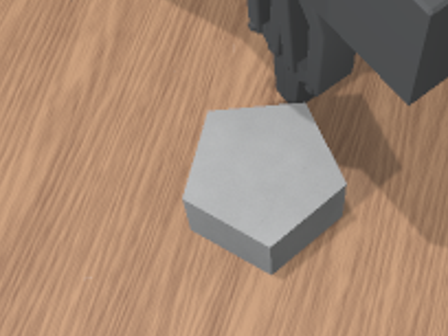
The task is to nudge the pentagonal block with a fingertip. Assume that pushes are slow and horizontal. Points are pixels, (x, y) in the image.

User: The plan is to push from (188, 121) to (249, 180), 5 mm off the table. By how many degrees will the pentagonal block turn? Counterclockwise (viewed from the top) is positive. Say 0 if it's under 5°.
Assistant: 0
